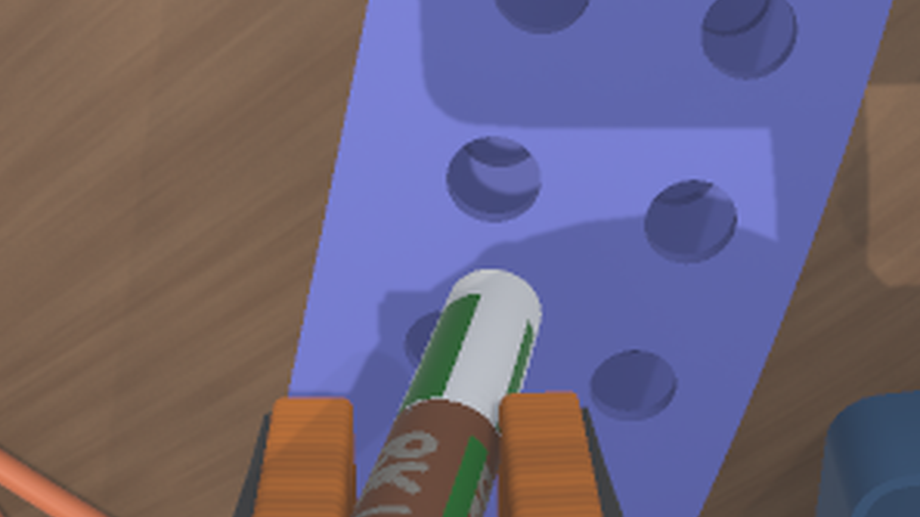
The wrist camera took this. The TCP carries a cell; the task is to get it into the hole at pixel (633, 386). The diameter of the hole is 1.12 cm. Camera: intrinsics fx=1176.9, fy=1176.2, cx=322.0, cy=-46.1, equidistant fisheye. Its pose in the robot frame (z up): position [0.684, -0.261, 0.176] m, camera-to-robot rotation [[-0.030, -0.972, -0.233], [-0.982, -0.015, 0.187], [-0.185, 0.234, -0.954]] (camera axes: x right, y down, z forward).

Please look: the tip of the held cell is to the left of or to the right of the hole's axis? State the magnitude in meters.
0.0164 m left
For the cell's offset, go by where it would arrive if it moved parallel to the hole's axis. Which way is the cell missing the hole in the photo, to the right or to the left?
It's missing it to the left.
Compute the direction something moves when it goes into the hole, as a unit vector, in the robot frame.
[0.00, 0.00, -1.00]
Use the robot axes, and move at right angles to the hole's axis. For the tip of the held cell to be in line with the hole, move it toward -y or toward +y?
-y
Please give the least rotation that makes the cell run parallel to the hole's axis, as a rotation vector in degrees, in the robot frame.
[7, 0, 0]
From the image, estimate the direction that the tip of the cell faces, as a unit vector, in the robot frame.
[0.00, -0.12, -0.99]
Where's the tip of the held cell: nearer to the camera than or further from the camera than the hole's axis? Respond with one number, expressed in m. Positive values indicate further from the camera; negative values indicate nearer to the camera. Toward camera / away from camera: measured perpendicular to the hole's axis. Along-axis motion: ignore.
-0.0205
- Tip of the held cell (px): [494, 308]
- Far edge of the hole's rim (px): [631, 421]
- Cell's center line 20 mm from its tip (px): [458, 411]
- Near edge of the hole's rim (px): [634, 350]
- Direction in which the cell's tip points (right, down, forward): [0.30, -0.23, 0.93]
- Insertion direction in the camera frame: [0.19, -0.23, 0.95]
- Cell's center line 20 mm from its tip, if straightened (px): [482, 413]
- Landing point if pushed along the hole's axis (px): [500, 250]
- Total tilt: 7°
